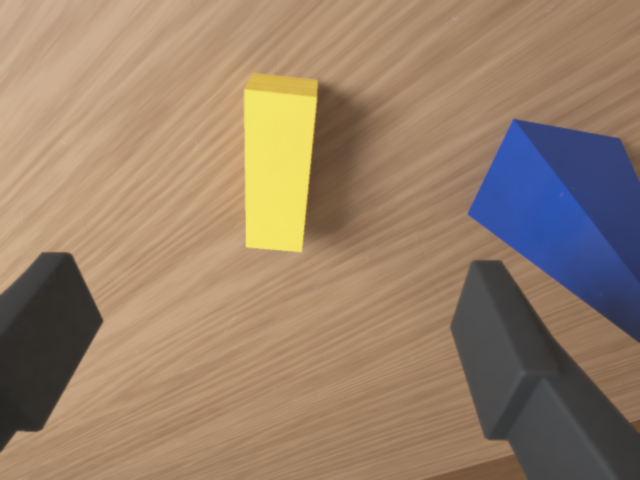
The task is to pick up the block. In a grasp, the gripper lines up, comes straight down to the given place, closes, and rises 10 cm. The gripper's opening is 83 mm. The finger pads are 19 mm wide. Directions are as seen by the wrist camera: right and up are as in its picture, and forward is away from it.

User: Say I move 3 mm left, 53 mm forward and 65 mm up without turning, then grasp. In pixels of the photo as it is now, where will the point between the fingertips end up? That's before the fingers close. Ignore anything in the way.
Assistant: [282, 91]

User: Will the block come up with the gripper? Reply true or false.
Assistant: true

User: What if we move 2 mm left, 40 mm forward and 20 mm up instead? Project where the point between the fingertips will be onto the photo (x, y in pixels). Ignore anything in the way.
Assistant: [281, 213]

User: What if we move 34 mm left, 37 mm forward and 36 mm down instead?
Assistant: [181, 390]
